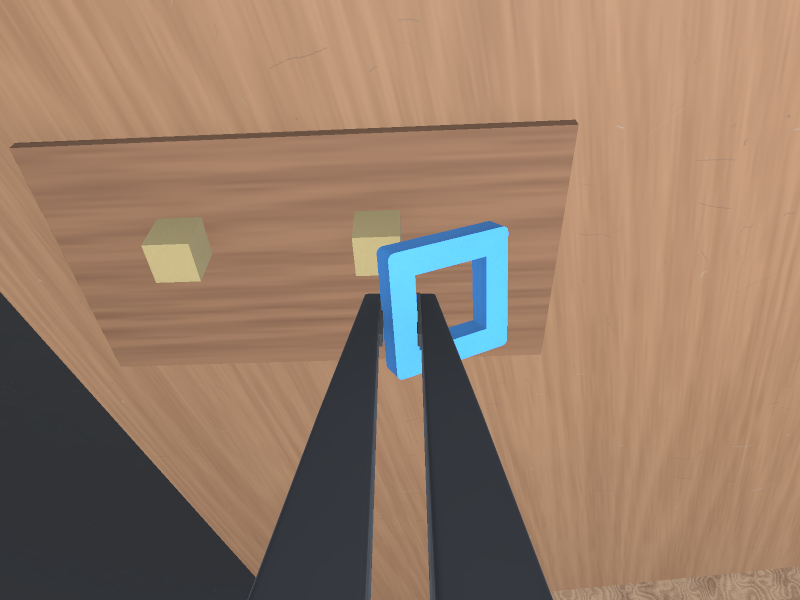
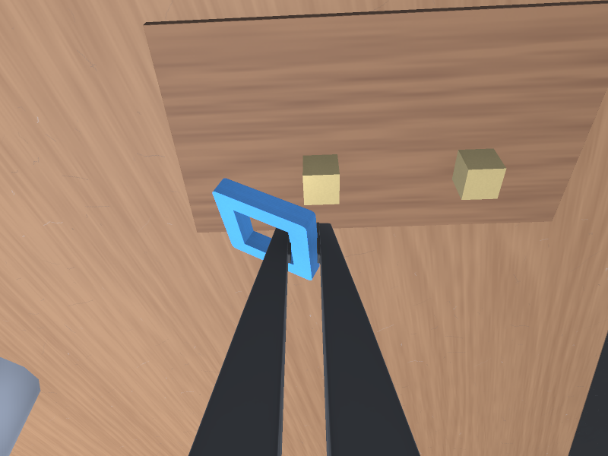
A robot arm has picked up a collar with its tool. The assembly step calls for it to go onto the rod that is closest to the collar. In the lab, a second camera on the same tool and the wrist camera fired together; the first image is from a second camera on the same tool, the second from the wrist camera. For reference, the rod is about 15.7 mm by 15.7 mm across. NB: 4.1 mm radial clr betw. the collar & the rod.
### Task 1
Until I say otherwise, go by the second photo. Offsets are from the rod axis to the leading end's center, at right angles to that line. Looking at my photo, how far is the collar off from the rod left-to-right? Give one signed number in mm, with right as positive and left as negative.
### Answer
-19.5 mm
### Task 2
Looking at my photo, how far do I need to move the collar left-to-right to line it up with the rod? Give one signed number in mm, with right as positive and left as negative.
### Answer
+19.5 mm
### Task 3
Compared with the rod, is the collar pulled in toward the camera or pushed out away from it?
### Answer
Pushed out
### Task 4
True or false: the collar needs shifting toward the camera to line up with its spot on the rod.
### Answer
True
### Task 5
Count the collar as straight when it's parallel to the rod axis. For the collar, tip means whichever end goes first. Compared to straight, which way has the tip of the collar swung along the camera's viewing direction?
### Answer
Toward the camera
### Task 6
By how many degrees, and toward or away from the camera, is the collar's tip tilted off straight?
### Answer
18.1 degrees, toward the camera.
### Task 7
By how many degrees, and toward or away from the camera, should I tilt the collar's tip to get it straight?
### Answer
18.1 degrees, away from the camera.
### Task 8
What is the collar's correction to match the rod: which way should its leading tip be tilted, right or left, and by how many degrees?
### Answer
Left, 27.3 degrees
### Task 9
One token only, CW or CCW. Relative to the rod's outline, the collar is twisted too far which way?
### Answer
CW
